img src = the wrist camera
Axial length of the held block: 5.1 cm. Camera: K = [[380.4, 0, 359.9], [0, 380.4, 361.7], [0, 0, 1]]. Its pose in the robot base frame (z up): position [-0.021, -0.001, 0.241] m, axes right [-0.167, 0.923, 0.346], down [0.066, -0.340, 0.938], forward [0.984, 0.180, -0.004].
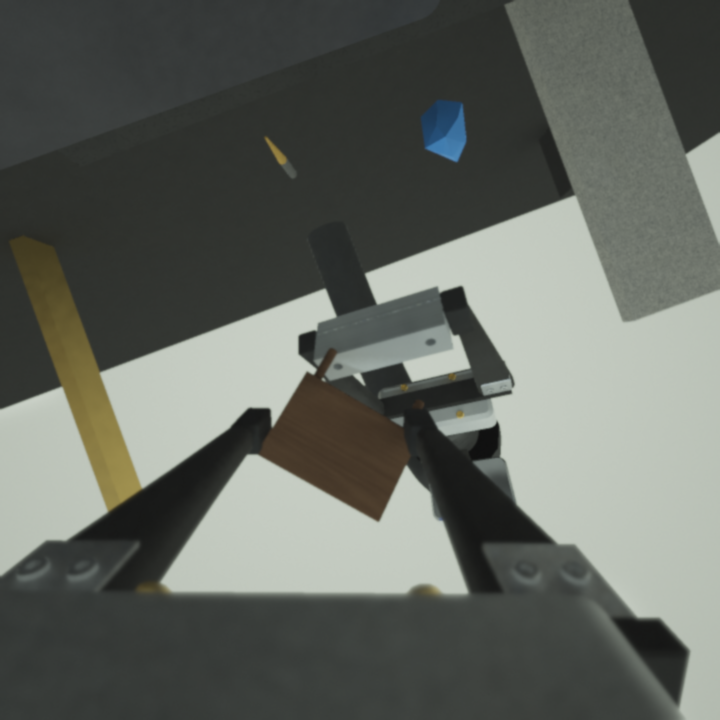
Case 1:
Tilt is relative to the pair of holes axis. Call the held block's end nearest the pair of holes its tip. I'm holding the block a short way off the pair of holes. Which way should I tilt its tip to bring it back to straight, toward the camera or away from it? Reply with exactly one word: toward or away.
away
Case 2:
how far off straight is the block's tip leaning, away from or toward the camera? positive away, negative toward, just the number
-17°
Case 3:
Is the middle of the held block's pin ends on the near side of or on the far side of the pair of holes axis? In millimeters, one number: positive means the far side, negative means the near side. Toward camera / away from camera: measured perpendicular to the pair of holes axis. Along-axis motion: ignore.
2
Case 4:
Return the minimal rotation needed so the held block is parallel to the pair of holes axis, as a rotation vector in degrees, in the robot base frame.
[-20, -14, -23]
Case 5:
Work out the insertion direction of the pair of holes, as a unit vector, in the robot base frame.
[0.57, 0.38, -0.73]
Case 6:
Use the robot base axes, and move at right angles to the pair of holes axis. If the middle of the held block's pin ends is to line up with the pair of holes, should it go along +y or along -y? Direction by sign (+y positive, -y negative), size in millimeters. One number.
2
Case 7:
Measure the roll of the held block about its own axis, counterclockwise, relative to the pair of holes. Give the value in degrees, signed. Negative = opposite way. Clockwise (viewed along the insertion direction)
-42
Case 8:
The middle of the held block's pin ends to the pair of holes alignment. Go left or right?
right
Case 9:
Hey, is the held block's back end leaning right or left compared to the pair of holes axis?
left
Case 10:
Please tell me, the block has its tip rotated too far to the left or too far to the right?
Too far to the right.
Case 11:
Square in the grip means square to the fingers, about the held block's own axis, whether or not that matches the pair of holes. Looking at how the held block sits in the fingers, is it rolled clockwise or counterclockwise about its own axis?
clockwise
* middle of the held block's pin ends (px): [377, 375]
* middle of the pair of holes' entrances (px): [382, 355]
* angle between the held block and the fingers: 64°
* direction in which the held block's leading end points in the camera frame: [0.47, -0.83, 0.30]
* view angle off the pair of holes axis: 50°
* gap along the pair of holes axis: 10 mm
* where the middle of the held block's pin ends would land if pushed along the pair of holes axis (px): [377, 357]
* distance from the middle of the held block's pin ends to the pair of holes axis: 3 mm
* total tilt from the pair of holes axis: 33°
